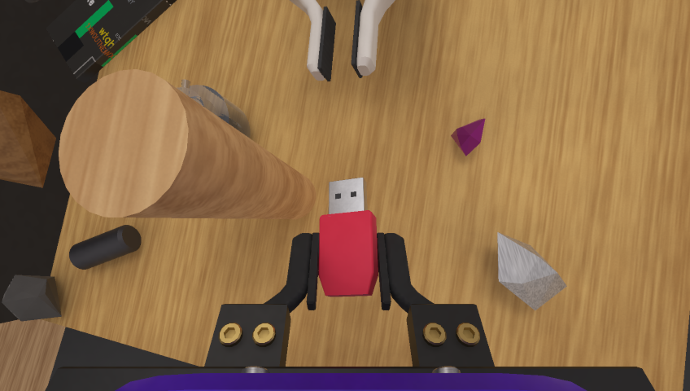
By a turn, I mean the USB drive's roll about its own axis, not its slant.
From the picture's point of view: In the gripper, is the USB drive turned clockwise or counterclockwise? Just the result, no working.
Counterclockwise
